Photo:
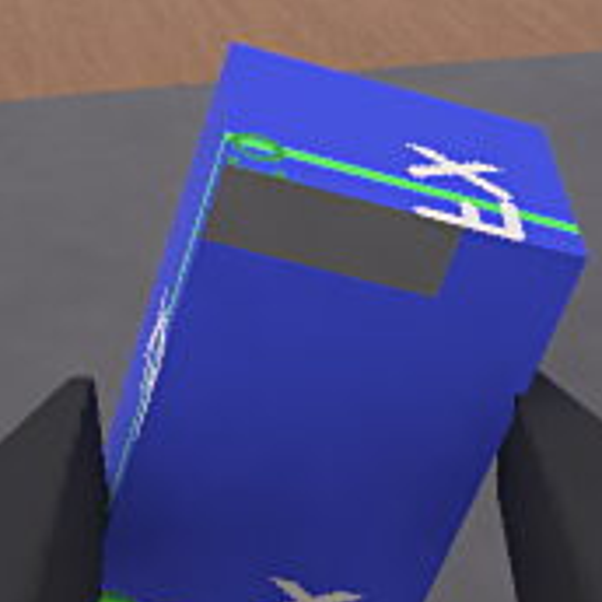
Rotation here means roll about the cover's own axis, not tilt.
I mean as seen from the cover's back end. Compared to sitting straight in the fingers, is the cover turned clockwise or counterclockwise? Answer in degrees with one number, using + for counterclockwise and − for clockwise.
-19

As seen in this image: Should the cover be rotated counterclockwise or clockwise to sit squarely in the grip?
Counterclockwise

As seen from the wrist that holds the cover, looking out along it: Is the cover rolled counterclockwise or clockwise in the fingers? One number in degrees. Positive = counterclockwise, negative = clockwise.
-19
